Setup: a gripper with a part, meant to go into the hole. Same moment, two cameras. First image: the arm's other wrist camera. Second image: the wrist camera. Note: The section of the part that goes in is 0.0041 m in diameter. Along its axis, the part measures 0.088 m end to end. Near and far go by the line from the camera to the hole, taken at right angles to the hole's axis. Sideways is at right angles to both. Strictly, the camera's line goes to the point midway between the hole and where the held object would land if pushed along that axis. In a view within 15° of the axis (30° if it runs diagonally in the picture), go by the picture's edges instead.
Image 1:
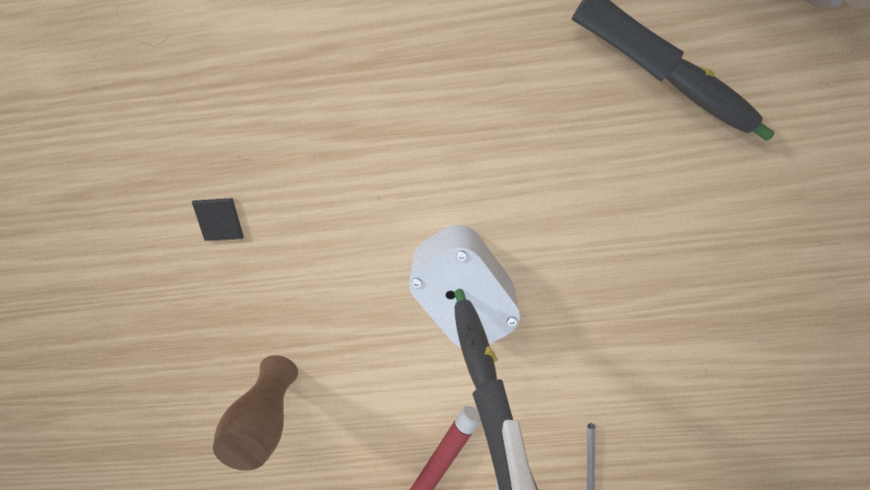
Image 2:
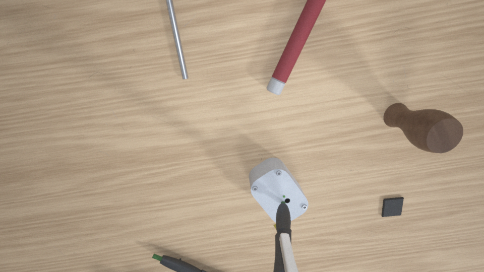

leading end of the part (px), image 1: [459, 292]
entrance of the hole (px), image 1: [450, 295]
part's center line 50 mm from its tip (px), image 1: [488, 391]
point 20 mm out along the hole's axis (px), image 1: [450, 323]
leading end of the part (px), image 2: [283, 203]
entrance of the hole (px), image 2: [287, 200]
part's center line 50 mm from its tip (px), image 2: [283, 234]
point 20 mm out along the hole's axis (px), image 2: [293, 215]
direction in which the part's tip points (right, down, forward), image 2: [0.16, -0.16, 0.97]
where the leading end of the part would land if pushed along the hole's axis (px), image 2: [283, 202]
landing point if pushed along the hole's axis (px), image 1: [459, 291]
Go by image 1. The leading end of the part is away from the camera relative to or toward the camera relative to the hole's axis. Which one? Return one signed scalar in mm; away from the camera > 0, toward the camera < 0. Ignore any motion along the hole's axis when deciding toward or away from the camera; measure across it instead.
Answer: -2
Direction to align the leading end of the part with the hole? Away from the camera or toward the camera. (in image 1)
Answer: away
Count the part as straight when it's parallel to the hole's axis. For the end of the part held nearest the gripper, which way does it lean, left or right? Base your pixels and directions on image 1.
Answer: right
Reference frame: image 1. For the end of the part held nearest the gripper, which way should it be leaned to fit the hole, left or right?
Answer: left
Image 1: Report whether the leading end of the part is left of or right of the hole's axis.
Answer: right
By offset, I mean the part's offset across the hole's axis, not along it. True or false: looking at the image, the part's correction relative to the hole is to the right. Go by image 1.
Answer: False
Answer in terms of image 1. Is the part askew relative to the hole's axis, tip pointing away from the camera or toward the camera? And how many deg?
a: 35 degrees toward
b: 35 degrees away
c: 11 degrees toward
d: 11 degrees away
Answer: c
